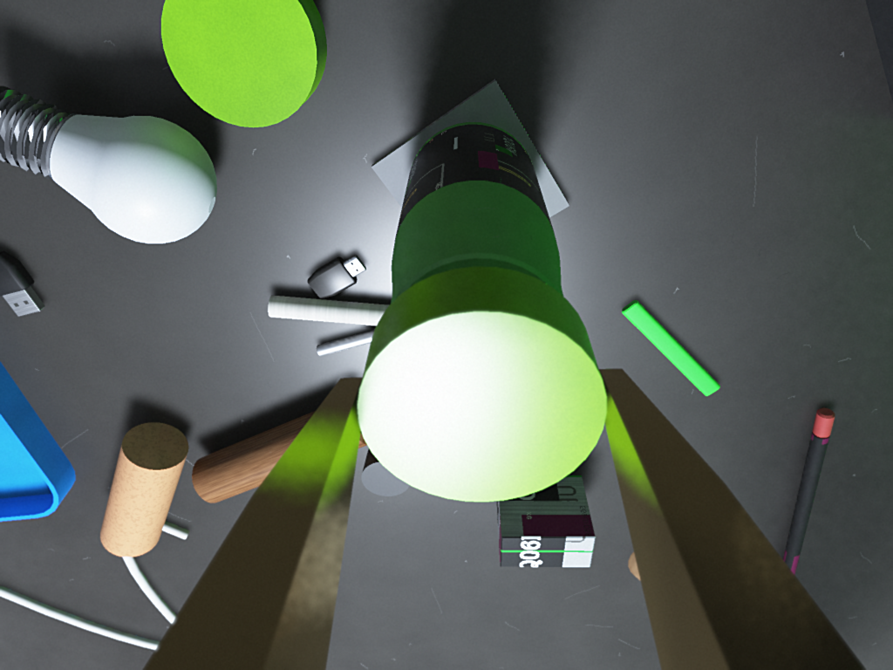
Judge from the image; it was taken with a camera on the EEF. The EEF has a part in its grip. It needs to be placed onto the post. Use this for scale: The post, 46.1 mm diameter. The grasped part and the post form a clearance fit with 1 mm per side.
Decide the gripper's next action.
It's lined up and straight, so push it straight on.

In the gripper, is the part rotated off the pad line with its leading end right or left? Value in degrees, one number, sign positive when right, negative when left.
0

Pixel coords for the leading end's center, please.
(479, 364)

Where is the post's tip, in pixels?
(478, 338)

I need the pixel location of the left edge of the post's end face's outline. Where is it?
(390, 341)

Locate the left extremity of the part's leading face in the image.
(370, 368)

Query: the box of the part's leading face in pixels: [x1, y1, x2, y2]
[369, 266, 590, 444]

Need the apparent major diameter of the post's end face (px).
177 px

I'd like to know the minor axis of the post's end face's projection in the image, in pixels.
147 px

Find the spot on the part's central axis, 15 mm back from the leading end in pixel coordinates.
(480, 406)

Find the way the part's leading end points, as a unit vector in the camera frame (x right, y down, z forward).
[0.03, -0.55, 0.83]

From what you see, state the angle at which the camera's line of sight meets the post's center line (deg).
34 deg

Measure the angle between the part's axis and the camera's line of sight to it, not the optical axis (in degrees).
36 deg

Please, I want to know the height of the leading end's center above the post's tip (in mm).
10.9 mm

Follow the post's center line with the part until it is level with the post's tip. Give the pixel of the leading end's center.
(478, 338)
